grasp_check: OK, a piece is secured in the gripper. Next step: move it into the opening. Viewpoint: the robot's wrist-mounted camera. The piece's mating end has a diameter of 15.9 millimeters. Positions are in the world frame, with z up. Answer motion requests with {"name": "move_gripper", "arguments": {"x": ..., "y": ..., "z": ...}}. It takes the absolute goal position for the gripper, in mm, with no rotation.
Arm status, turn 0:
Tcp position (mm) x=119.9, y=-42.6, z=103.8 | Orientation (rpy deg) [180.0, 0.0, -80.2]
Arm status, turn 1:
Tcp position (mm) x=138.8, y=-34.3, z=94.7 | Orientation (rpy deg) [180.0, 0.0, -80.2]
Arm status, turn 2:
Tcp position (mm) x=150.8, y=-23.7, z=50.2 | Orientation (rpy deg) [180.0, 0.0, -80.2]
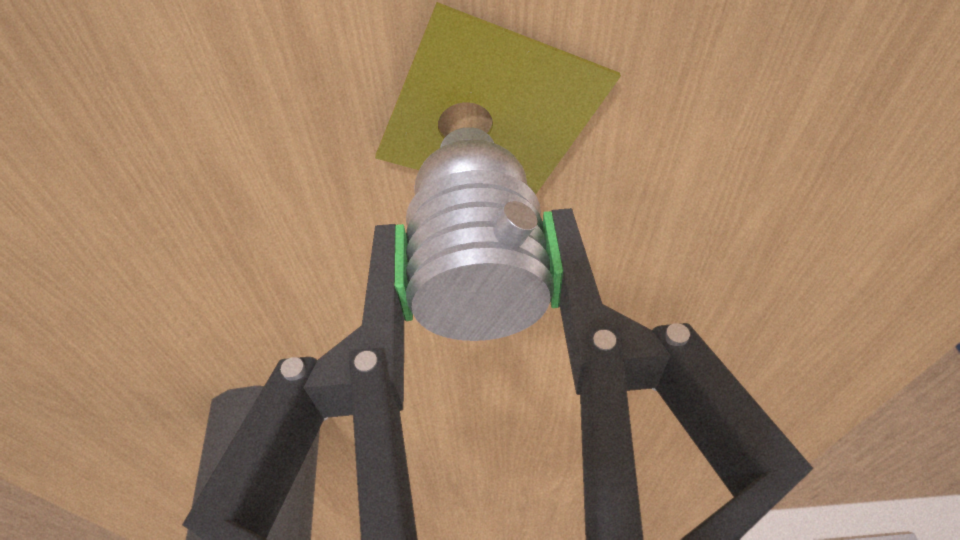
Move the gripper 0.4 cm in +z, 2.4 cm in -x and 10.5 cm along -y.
{"name": "move_gripper", "arguments": {"x": 126.8, "y": -128.7, "z": 54.2}}
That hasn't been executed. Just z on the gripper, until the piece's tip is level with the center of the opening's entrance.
{"name": "move_gripper", "arguments": {"x": 150.8, "y": -23.7, "z": 40.1}}
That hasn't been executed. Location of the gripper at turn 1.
x=138.8, y=-34.3, z=94.7
